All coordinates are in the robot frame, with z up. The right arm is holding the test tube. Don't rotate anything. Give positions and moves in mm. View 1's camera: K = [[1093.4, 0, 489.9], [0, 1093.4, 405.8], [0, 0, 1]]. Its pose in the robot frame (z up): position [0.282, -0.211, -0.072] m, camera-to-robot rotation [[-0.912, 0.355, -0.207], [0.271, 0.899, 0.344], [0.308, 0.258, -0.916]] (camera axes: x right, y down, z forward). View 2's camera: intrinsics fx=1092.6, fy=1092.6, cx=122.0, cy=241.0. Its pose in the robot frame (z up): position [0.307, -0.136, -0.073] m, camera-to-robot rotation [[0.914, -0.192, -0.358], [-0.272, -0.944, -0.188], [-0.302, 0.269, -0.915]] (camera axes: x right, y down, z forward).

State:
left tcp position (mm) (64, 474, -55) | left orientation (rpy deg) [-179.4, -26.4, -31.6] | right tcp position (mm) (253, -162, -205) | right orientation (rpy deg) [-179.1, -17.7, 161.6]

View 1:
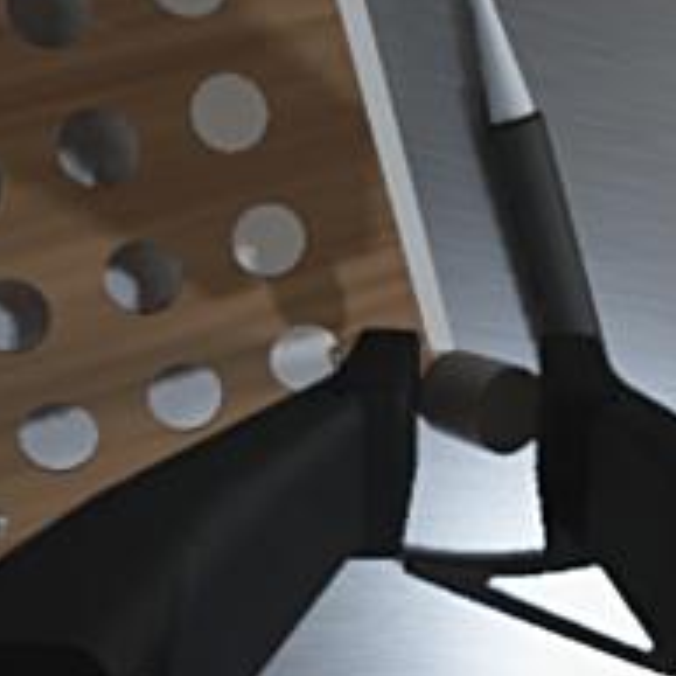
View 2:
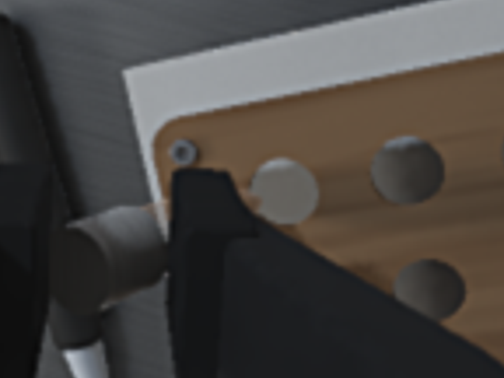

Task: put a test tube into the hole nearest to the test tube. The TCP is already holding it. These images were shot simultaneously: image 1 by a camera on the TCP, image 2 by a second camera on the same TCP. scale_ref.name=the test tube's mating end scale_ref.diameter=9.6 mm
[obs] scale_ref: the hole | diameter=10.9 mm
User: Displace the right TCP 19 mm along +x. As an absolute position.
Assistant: (272, -162, -205)
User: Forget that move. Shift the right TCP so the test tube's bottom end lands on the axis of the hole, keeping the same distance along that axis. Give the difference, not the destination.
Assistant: (4, 0, 0)
